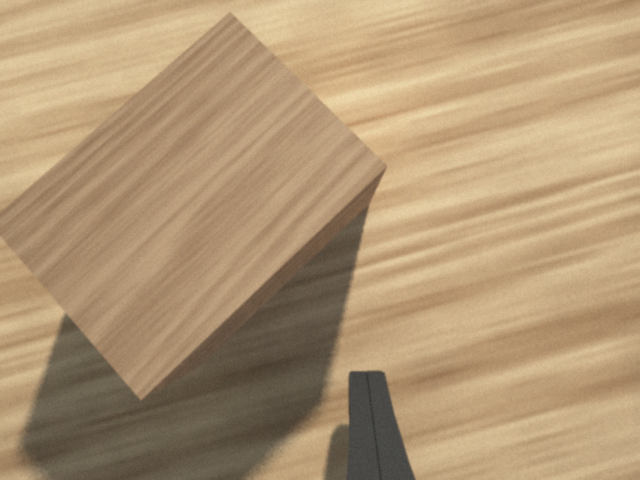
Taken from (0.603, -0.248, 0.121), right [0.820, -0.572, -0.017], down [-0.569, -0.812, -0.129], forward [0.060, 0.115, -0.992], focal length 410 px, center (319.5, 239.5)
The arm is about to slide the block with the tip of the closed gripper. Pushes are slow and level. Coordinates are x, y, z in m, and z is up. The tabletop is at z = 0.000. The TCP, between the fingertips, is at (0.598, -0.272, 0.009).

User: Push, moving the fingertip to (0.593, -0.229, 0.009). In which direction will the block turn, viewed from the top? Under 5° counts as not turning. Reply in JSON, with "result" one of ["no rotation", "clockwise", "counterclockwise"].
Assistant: {"result": "no rotation"}

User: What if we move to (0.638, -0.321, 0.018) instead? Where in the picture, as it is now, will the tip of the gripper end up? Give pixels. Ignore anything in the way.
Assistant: (628, 465)

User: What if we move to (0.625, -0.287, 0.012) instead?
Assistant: (486, 368)

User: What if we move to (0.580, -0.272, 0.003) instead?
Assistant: (310, 413)
